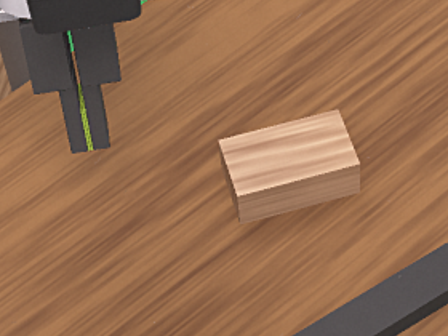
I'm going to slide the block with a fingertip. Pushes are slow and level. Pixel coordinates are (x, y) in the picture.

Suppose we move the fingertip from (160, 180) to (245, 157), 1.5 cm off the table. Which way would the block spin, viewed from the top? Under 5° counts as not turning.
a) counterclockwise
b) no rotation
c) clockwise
c
